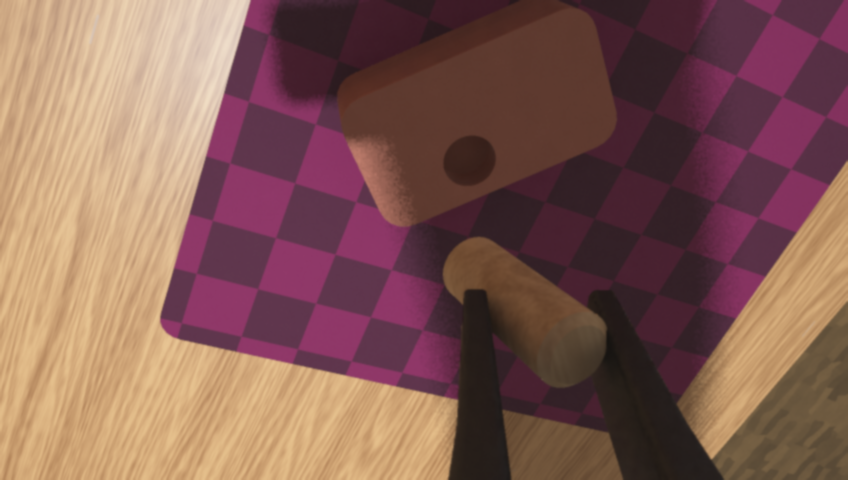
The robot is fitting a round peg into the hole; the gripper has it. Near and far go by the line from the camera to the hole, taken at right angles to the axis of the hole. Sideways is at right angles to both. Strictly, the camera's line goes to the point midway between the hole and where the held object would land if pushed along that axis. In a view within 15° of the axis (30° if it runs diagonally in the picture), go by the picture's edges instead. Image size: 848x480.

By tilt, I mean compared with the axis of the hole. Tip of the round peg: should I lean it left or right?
Right.

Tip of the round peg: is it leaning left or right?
Left.

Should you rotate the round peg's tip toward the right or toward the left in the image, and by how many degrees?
Toward the right, 15°

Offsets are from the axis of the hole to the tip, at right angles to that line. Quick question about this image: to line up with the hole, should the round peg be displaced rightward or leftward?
It should be displaced rightward.

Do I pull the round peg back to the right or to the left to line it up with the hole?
right
